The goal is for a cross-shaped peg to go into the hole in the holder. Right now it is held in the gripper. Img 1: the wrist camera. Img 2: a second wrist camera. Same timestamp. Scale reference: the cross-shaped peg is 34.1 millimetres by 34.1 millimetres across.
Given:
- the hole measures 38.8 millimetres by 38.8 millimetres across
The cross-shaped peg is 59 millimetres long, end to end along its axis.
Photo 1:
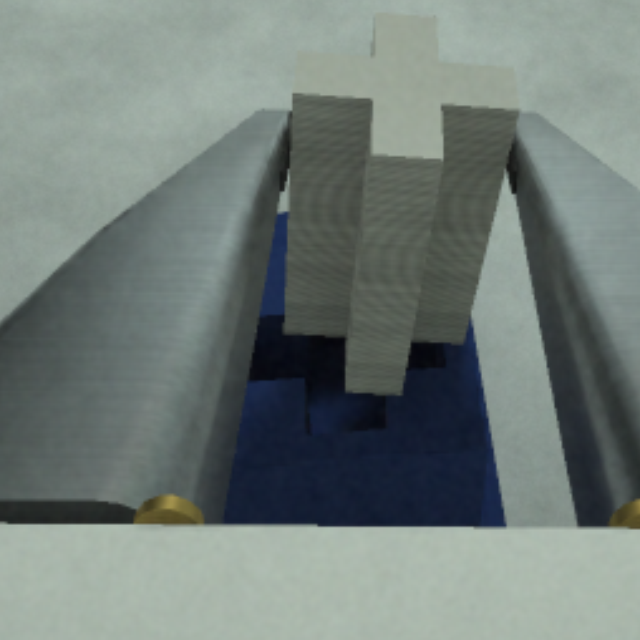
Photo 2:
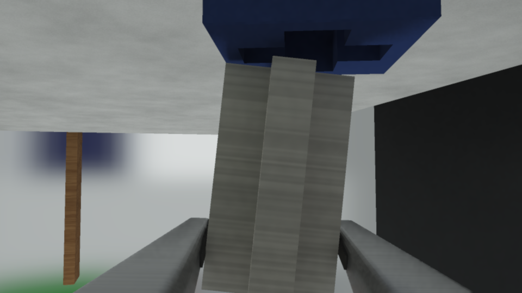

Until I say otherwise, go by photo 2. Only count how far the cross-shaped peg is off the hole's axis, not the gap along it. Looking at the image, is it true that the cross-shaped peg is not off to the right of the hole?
Yes
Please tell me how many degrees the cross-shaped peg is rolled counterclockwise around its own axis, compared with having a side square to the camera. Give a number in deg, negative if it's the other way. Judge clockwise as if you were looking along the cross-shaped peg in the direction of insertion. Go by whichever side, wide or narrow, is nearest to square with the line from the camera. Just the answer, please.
-3
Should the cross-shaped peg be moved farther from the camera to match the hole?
No
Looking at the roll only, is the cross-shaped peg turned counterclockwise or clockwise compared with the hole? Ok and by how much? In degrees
clockwise, 5 deg
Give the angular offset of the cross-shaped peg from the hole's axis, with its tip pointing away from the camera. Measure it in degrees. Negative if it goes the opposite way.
0
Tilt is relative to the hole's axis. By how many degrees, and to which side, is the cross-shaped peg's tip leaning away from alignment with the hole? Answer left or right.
6 degrees, right
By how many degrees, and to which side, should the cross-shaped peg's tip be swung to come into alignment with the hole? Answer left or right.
6 degrees, left
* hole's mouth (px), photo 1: [342, 341]
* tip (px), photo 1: [374, 316]
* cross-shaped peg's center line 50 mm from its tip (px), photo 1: [400, 123]
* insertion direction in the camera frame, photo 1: [0.01, 0.73, 0.68]
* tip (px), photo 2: [288, 73]
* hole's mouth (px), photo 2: [312, 54]
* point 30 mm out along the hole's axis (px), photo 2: [313, 165]
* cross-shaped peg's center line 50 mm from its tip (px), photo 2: [270, 256]
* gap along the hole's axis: 5 mm
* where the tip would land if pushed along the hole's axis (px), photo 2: [288, 57]
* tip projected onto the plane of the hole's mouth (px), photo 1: [375, 330]
